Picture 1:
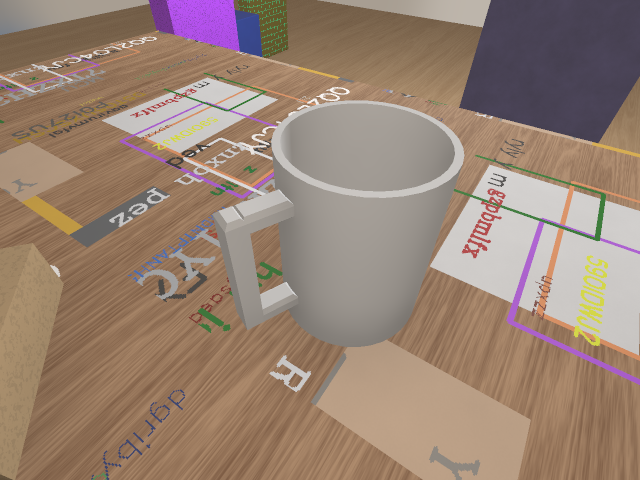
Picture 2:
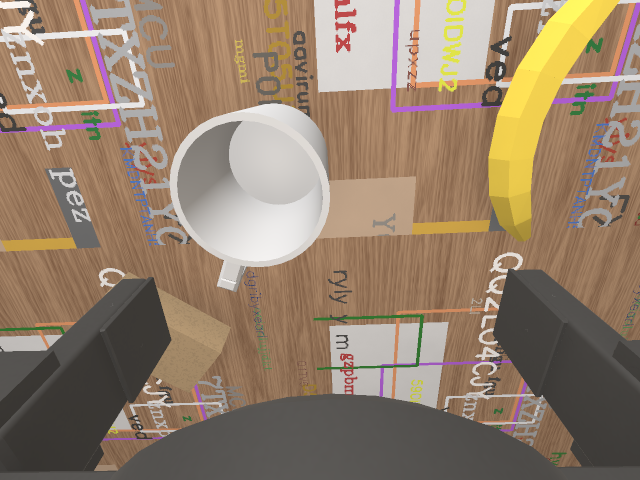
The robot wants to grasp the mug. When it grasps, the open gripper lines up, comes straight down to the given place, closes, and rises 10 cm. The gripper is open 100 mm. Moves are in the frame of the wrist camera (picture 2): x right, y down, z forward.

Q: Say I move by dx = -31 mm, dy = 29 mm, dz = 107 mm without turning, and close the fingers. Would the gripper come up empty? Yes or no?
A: Yes
